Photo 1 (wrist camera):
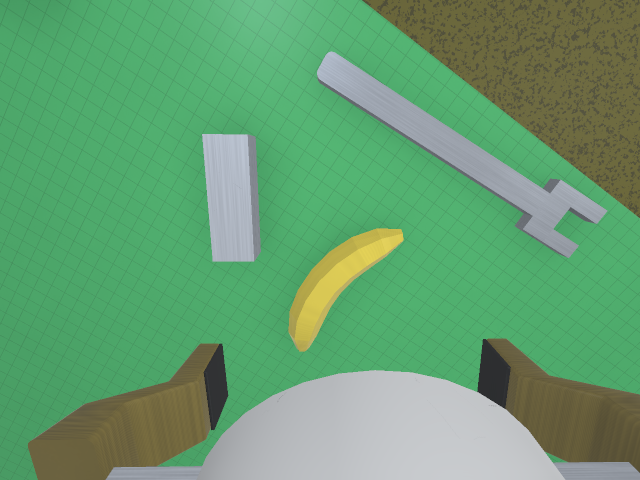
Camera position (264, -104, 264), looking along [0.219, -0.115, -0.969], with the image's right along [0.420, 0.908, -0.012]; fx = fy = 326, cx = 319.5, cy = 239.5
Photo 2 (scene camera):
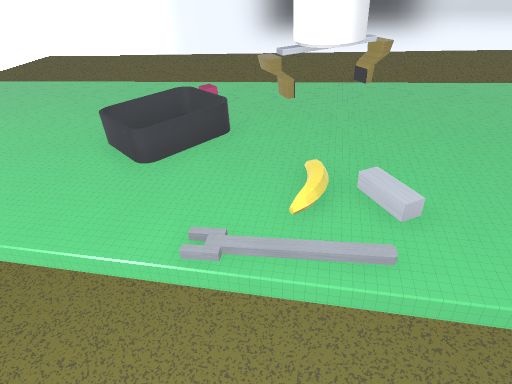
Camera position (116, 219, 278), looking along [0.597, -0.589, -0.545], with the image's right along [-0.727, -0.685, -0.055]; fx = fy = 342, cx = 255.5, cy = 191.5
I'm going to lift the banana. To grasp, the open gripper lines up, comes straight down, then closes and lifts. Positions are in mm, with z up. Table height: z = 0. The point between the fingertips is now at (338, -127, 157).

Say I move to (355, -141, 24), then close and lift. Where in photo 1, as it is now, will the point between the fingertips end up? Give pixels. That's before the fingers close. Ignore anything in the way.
(329, 286)

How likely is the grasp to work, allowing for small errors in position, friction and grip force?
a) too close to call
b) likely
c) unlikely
a
